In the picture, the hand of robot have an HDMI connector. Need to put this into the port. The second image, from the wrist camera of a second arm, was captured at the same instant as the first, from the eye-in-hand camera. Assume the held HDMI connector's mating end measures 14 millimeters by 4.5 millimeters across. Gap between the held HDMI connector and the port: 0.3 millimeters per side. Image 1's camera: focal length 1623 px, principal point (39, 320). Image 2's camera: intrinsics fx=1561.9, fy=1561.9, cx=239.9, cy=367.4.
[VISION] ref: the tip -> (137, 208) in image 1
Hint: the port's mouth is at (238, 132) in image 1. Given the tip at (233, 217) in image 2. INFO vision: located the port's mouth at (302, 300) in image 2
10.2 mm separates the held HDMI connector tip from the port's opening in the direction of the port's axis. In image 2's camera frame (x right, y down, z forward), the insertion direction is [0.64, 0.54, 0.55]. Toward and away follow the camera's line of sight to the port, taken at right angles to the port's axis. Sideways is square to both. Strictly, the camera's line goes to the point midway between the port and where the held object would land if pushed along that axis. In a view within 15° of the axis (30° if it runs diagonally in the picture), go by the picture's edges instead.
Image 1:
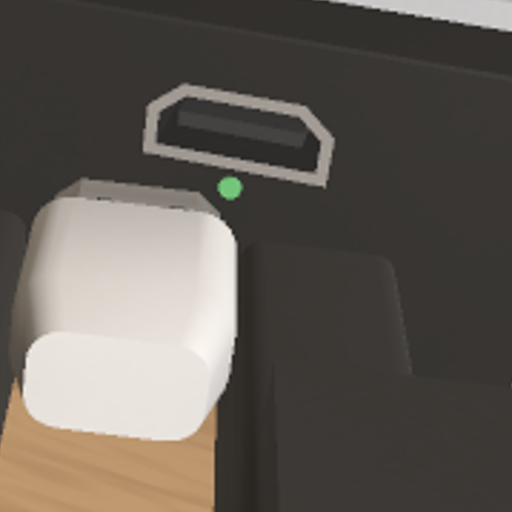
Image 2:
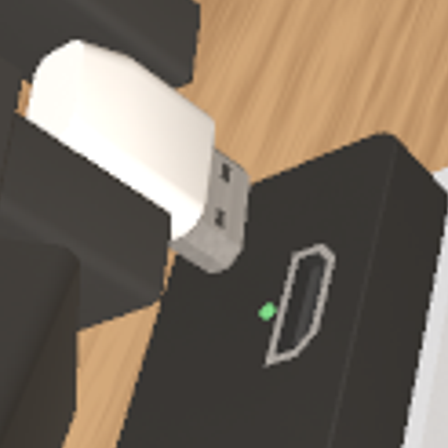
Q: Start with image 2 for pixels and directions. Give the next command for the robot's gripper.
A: Tilt the HDMI connector's rear end 7° toward the top of the picture and 8° to the far side, pivoting on its tip. Move the HDMI connector 1.6 mm toward the bottom of the picture and 7.4 mm to the near side. Then guide it straight in.
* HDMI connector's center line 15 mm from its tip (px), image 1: (126, 293)
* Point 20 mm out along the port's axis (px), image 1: (192, 229)
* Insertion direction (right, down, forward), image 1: [0.28, -0.47, 0.83]
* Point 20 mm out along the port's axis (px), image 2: (190, 197)
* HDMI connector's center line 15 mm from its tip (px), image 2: (143, 157)
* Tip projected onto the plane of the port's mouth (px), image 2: (287, 268)
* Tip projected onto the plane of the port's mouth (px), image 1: (163, 160)
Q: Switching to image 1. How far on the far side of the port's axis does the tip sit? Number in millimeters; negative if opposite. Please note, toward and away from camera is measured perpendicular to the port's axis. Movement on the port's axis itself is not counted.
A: +5.8
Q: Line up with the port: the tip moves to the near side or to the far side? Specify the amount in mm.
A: 5.8 mm to the near side
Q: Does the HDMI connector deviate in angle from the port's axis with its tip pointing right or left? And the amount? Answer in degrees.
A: 10° left
